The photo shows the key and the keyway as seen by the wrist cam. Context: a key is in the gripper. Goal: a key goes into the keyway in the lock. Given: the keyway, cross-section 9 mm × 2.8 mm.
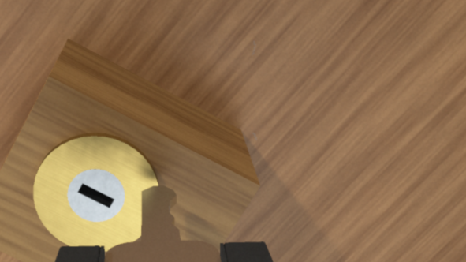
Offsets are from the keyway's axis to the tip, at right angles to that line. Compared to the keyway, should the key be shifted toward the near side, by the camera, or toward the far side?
Toward the far side, 4.8 mm.

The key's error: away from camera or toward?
Toward the camera.

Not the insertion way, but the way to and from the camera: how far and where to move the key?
4.8 mm farther from the camera

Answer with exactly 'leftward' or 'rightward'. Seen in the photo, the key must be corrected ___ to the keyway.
leftward

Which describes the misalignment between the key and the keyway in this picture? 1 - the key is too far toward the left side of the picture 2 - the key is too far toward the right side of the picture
2

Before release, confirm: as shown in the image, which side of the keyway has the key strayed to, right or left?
Right

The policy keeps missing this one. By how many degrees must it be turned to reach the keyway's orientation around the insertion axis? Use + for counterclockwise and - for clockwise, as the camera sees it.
-30°

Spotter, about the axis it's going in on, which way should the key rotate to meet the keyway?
Clockwise
